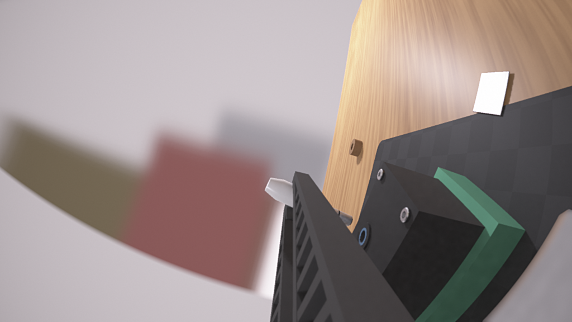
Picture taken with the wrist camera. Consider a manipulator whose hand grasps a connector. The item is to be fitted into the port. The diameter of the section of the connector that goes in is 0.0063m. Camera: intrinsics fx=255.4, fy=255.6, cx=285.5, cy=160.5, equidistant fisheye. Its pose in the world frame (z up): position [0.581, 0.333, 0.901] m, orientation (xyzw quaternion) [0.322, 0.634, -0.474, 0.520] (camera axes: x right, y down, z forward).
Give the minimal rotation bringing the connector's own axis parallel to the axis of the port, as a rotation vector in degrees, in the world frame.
[0, 11, 0]
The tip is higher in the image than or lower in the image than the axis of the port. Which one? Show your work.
Tip at (350, 221), port at (362, 236)
Gap along the axis ≈ 3.2 mm
Pushed straight in, it lands at (355, 222)
Its miss has a component of 11.8 px up in the image
Scale that way ≈ 1.85 px/mm
Offset = 11.8 / 1.85 = 6.4 mm
=> higher
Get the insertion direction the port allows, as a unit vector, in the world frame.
[0.00, 0.00, -1.00]
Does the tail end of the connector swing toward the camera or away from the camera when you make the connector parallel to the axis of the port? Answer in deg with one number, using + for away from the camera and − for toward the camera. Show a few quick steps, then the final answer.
If it were straight, the connector would be seen about 72° from end-on
It's seen about 67° from end-on
Its tail end leans 72 - 67 = 5° toward the camera, so its tip points away from the camera
=> 5
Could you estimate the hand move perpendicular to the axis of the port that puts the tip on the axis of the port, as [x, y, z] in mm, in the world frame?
[-2.7, 16.5, 0.0]
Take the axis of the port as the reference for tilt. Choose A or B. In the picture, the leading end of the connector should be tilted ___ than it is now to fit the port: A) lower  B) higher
B
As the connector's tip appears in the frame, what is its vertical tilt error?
Tip tilted down
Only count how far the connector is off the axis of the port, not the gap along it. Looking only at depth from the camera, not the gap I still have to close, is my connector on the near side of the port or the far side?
It's on the far side.
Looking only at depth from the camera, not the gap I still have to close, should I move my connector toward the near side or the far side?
Toward the near side.
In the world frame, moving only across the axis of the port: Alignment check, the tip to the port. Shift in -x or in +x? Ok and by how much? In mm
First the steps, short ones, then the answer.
Move down in the image ≈ 6.4 mm, along [0.85, 0.52, 0.00]
Move away from the camera ≈ -15.5 mm, along [0.52, -0.85, 0.00]
x: 6.4 × 0.85 + -15.5 × 0.52 = -2.6 mm
=> 2.6 mm -x
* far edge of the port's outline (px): (360, 235)
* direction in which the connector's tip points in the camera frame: [0.90, 0.43, 0.07]
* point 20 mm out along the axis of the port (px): (325, 228)
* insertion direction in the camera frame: [0.96, 0.27, 0.01]
